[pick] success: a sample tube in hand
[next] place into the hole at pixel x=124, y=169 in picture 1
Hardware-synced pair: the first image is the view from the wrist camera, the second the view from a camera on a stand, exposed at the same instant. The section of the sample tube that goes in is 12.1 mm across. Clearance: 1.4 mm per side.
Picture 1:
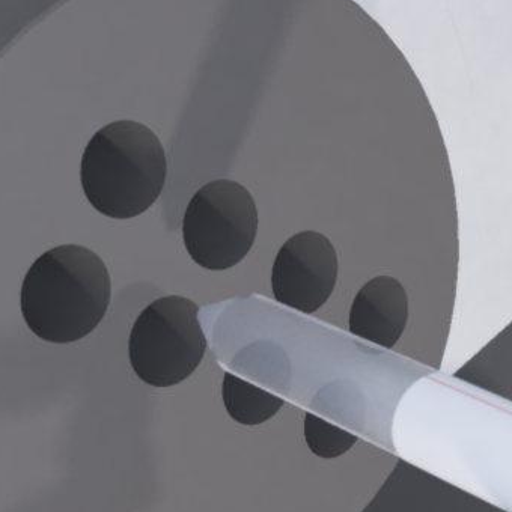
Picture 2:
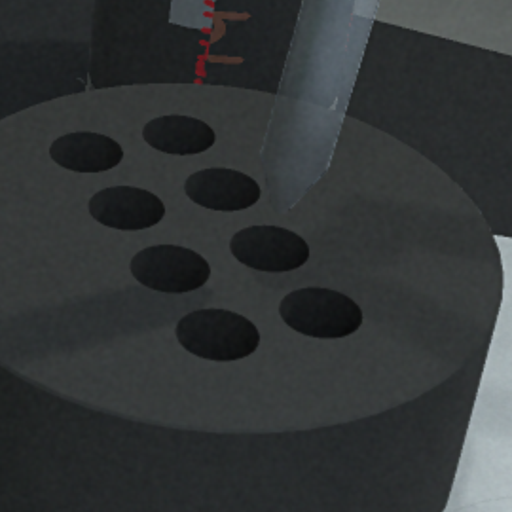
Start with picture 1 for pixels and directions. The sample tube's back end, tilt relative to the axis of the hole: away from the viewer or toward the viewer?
Toward

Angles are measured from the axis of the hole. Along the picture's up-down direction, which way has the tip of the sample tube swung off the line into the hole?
Upward

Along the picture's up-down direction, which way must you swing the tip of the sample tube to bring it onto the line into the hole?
Downward

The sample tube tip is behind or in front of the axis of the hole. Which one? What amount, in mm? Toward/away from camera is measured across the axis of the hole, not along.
8.5 mm behind
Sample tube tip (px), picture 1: (205, 314)
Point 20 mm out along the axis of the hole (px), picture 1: (208, 188)
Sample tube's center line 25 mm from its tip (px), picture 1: (306, 361)
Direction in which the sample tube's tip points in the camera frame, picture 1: [-0.74, -0.27, 0.62]
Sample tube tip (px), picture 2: (280, 208)
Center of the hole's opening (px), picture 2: (217, 334)
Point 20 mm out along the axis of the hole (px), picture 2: (230, 245)
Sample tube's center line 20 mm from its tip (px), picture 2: (306, 116)
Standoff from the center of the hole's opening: 16.3 mm
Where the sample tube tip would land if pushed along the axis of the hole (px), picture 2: (268, 279)
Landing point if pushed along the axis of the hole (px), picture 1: (139, 294)
